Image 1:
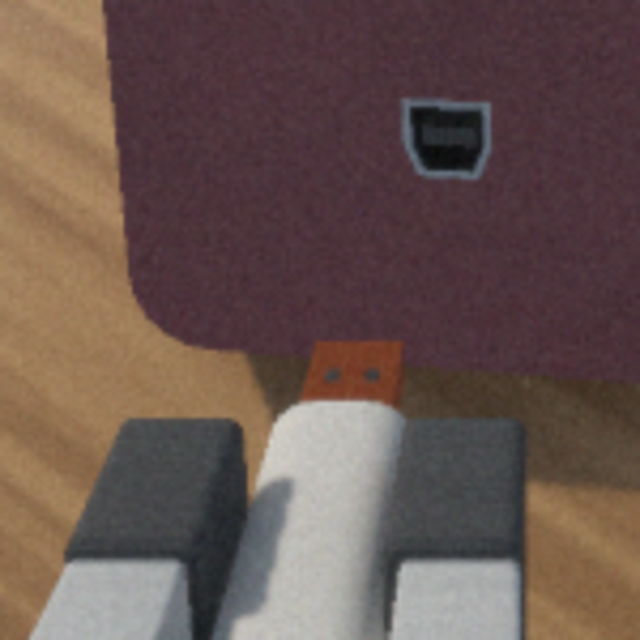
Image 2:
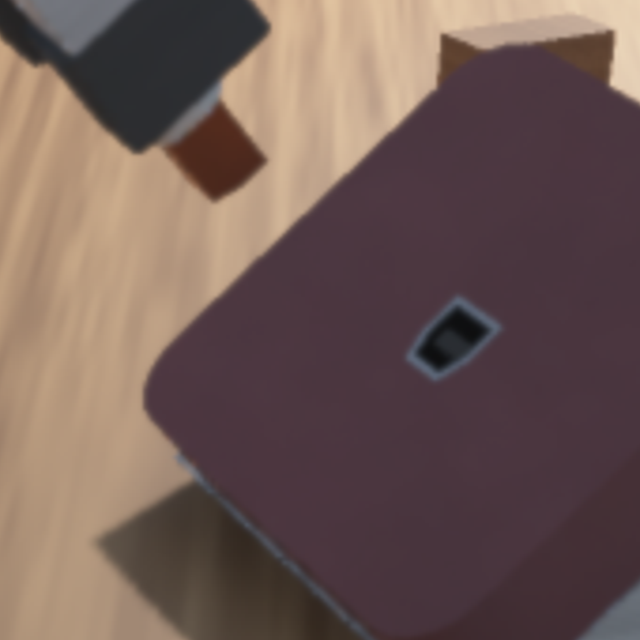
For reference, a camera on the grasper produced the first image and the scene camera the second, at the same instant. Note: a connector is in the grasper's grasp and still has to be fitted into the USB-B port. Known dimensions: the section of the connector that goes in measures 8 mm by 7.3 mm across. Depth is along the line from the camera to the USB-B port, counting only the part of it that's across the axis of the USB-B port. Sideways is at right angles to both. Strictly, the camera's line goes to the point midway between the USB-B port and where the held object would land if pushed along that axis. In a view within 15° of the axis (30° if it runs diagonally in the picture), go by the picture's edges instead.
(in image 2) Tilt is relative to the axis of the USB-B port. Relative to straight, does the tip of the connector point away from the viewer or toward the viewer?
away
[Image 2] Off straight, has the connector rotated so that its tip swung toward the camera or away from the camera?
Away from the camera
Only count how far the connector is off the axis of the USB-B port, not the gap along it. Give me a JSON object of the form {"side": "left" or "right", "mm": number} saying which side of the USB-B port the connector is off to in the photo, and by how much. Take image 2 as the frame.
{"side": "left", "mm": 7.3}
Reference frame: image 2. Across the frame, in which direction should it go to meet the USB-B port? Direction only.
right
